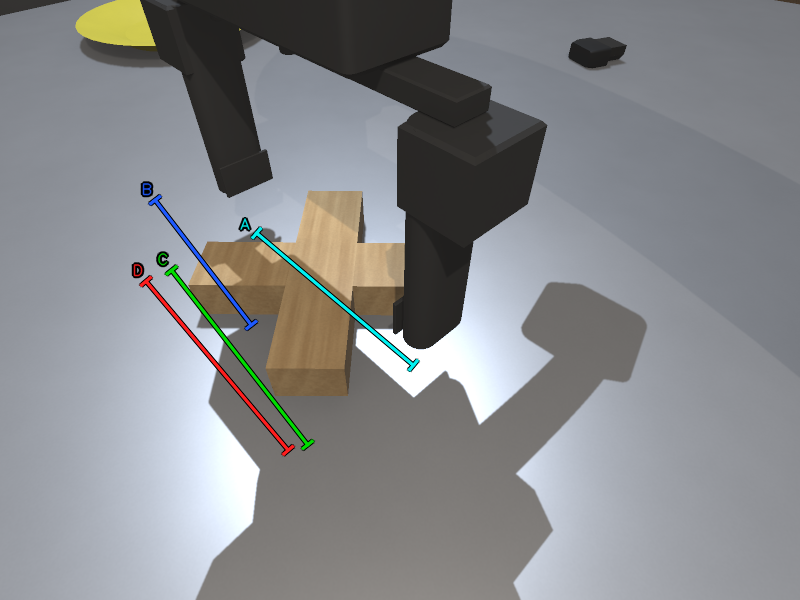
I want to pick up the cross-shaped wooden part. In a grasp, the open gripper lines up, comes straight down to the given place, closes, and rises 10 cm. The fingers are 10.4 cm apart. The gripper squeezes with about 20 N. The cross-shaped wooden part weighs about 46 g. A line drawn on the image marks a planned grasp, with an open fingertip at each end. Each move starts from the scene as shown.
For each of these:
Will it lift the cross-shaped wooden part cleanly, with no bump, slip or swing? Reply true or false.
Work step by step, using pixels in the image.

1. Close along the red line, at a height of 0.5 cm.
Open fingertips: [146, 281] and [288, 450]
Way in: clear.
The fingers overlap it by 1.1 cm from their tips.
They meet a corner or a slope.
That's too steep for friction to hold.
Answer: false

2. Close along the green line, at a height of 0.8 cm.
Open fingertips: [171, 270] and [307, 444]
Way in: clear.
The fingers overlap it by 0.9 cm from their tips.
They only catch its edge, so the first finger pushes it aside.
Answer: false
